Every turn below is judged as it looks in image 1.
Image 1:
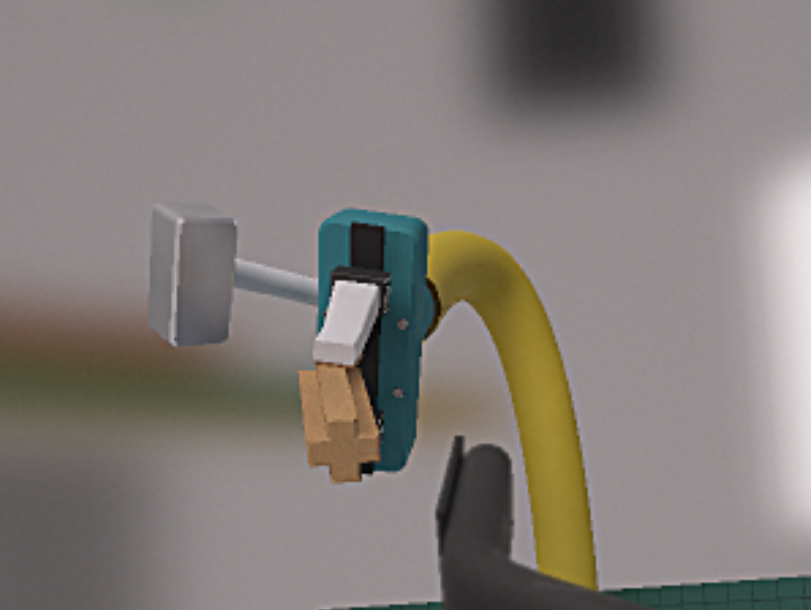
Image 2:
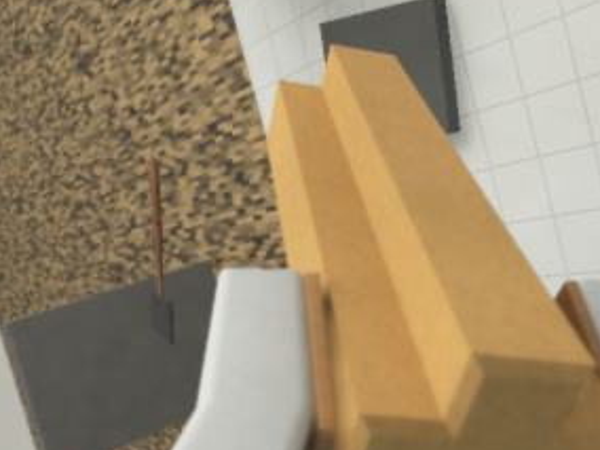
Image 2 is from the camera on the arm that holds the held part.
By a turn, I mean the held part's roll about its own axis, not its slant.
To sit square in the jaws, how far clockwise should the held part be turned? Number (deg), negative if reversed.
5.8
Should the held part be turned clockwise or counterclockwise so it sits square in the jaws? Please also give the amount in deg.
5.8° clockwise
